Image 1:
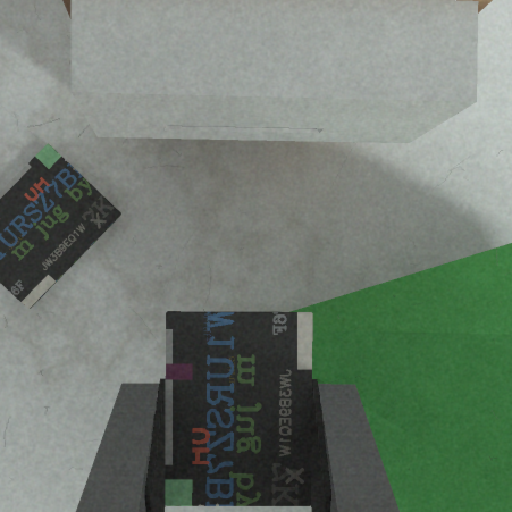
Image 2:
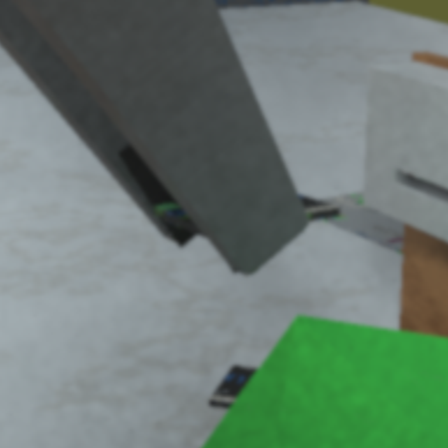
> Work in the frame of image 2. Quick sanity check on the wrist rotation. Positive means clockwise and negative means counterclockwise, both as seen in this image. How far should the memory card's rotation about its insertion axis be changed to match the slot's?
3.9°

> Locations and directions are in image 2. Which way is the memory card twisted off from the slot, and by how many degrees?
Counterclockwise, 3.9°

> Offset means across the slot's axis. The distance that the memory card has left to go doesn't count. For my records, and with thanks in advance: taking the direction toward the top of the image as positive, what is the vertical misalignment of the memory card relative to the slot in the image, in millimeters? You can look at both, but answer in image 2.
+0.8 mm

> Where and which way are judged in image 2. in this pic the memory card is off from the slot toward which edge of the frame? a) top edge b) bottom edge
a
